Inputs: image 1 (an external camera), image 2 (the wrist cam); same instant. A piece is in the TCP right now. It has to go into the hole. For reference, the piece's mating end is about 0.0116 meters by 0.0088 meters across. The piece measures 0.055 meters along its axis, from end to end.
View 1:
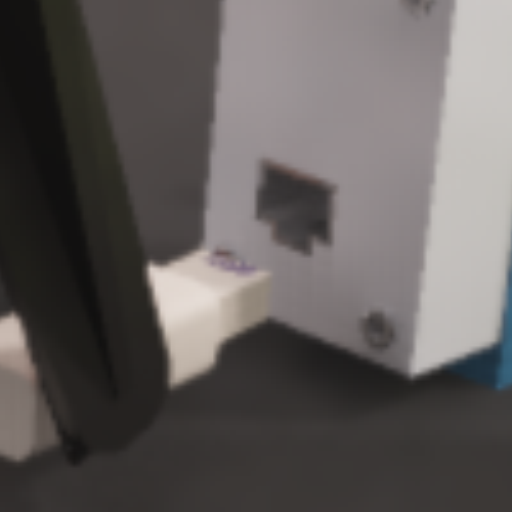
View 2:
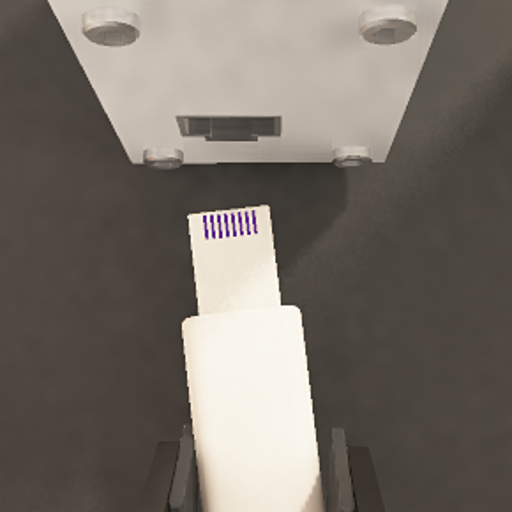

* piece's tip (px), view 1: (236, 283)
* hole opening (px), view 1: (295, 202)
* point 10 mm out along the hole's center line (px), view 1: (245, 219)
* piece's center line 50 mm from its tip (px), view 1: (6, 392)
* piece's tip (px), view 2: (229, 214)
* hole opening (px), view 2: (229, 126)
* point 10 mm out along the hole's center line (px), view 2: (229, 197)
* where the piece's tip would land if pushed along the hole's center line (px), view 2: (229, 146)
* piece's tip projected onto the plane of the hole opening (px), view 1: (286, 264)
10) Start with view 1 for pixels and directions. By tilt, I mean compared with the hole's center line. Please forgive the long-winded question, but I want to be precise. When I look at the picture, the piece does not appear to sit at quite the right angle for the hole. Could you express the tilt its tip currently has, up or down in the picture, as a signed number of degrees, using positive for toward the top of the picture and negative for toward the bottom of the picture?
+3.5°
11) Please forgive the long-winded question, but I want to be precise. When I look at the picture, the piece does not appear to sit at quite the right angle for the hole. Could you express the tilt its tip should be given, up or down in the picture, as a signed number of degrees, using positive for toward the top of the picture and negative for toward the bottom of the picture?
-3.5°
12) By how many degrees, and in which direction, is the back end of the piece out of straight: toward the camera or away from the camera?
5.7°, toward the camera
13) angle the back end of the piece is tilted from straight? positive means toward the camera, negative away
+5.7°
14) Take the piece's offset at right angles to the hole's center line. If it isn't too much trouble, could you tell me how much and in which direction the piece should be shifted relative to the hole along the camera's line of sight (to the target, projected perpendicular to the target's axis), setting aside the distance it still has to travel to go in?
5.4 mm toward the camera
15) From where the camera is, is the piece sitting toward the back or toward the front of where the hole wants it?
back
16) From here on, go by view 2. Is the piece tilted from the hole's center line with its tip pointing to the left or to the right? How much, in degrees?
left, 6.7 deg
